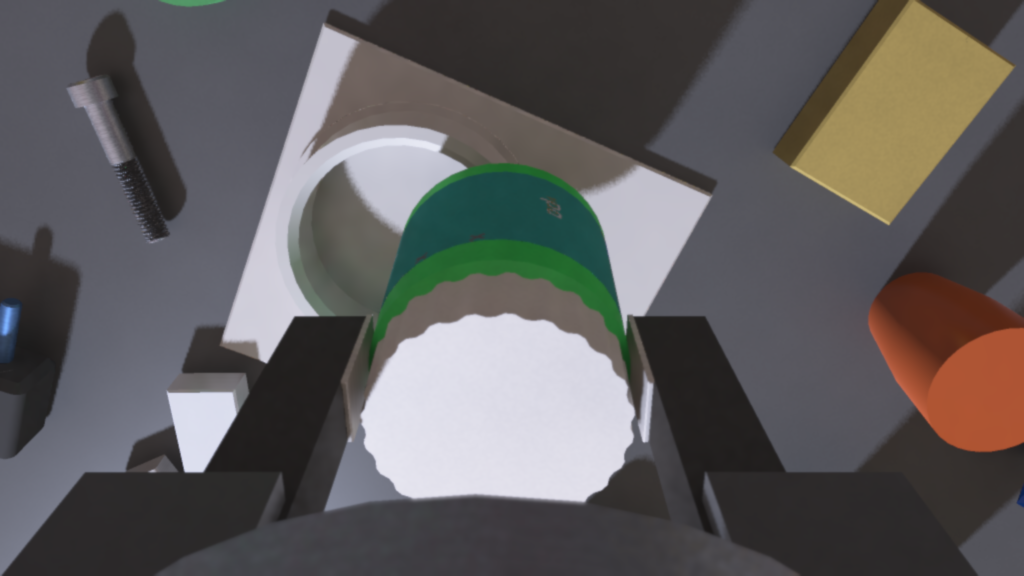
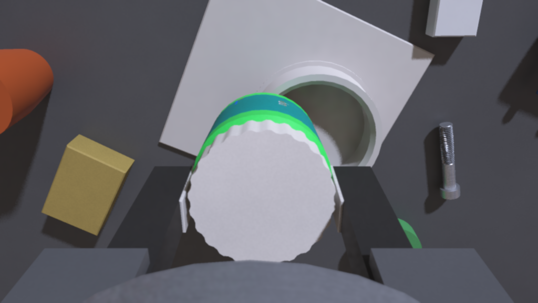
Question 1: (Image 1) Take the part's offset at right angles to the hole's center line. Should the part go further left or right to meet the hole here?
left
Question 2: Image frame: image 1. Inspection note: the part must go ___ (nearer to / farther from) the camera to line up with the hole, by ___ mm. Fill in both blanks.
Farther from, 5.3 mm
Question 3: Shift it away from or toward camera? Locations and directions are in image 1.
Away
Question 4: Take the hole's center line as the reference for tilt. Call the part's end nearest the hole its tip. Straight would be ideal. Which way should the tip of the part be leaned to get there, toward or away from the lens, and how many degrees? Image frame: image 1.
Away from the lens, 7°
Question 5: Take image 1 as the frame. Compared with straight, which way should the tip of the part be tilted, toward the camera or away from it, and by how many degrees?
Away from the camera, 7°
